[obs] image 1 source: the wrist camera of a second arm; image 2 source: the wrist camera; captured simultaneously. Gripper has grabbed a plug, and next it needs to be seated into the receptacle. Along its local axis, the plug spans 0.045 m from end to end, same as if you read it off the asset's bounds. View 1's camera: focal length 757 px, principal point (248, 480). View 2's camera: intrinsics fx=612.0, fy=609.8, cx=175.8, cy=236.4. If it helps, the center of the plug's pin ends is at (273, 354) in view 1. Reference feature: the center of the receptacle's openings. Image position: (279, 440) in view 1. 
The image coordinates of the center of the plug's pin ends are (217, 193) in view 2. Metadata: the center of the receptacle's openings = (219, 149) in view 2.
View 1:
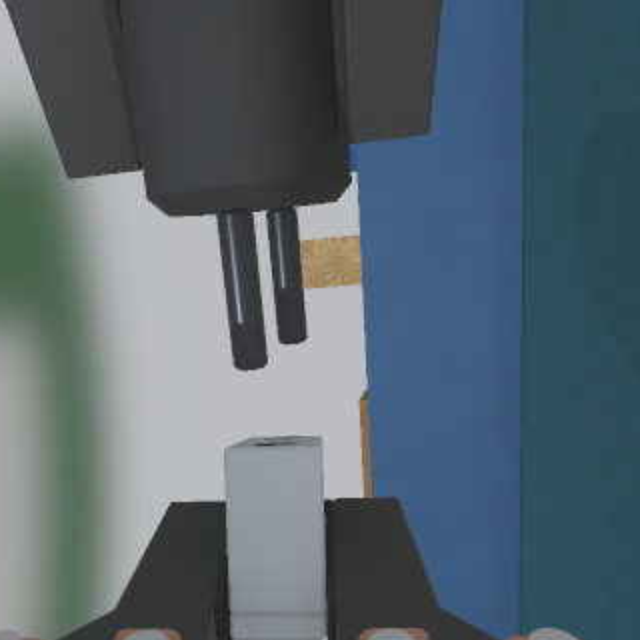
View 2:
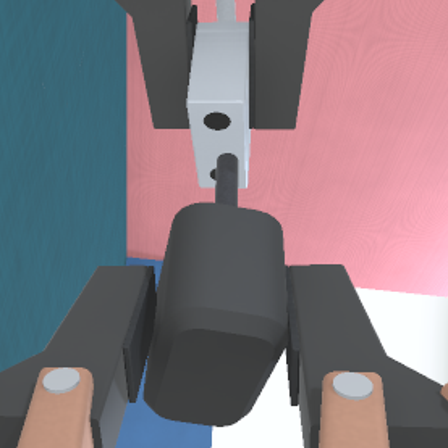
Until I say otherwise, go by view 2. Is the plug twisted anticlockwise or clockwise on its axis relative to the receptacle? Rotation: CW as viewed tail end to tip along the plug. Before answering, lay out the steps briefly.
Across its tip, its midline runs from (207, 191) to (227, 195)
Matched to the receptacle, that would run from (207, 193) to (227, 193)
So it's rolled about 15° clockwise
Answer: Clockwise

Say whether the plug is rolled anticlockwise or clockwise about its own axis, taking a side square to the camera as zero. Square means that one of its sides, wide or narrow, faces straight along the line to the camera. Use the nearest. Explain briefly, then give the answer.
Across its tip, its midline runs from (207, 191) to (227, 195)
Square to the camera, that would run from (207, 193) to (227, 193)
So it's rolled about 10° clockwise
Answer: Clockwise

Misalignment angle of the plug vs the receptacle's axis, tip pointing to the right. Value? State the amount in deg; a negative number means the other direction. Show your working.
Tip at (217, 193)
30 mm back along its center line: (212, 307)
If it were straight, that would be at (206, 325)
The difference has a component of 4.9 px to the right
At about 5.48 px/mm, that's 4.9 / 5.48 = 0.9 mm
Its tail end leans asin(0.9 / 30) = 2° that way, so its tip points to the left
Answer: -2

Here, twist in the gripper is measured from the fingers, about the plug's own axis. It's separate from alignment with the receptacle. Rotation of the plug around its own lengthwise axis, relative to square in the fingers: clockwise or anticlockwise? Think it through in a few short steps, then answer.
Across its tip, its midline runs from (207, 191) to (227, 195)
Square in the fingers, that would run from (207, 193) to (227, 193)
So it's rolled about 15° clockwise
Answer: Clockwise

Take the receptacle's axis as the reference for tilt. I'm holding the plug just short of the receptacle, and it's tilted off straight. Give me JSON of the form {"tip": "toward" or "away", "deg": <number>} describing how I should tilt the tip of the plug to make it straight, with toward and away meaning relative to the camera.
{"tip": "toward", "deg": 13}

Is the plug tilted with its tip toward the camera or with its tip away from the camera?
It's tilted 13° with its tip away from the camera.

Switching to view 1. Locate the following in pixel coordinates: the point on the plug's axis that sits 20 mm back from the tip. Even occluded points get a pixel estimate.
(258, 199)

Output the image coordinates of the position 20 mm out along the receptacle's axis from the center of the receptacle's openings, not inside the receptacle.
(275, 293)

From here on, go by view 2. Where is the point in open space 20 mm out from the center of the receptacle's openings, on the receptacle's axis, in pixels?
(212, 226)

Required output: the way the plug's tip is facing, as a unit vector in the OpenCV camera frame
[0.07, -0.73, 0.68]

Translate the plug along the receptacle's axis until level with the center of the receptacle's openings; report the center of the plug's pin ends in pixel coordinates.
(221, 149)

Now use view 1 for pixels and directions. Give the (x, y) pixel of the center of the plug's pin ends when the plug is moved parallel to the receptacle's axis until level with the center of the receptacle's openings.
(276, 441)
